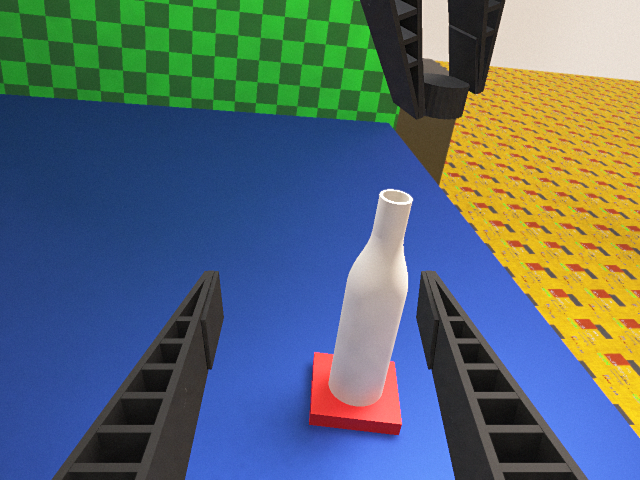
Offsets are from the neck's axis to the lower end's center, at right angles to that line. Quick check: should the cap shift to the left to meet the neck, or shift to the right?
It should shift to the left.

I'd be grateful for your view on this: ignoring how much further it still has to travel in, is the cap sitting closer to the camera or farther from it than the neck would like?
closer

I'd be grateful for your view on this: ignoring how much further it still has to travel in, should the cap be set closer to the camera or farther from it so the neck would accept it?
farther

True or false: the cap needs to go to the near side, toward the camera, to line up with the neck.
False
